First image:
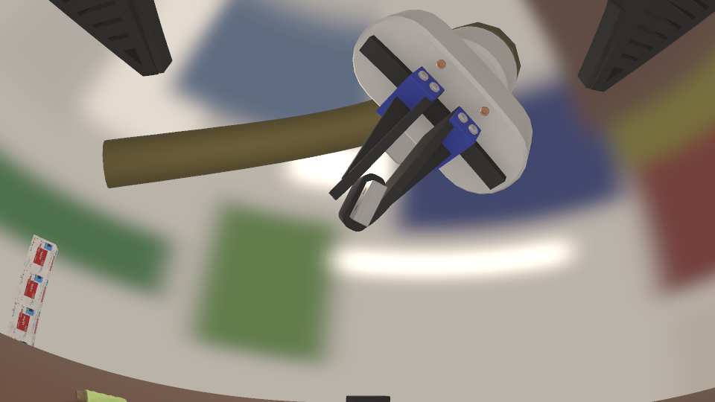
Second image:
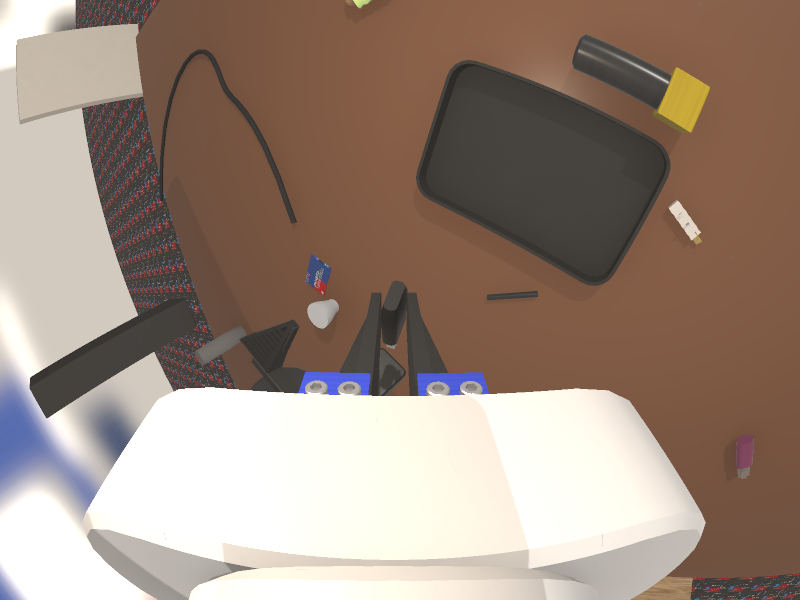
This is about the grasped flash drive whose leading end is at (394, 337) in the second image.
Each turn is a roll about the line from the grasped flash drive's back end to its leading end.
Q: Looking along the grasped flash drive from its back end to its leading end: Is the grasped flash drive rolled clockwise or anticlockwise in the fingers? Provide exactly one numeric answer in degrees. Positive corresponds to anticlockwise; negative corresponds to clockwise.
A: -19

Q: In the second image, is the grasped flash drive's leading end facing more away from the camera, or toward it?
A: away

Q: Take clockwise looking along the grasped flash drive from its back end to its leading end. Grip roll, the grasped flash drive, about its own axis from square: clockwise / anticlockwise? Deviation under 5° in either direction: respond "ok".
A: clockwise

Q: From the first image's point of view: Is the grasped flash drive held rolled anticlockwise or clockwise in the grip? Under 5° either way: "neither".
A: anticlockwise

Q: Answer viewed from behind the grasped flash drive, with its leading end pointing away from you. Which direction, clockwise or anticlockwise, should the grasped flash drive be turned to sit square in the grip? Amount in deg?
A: 19° anticlockwise
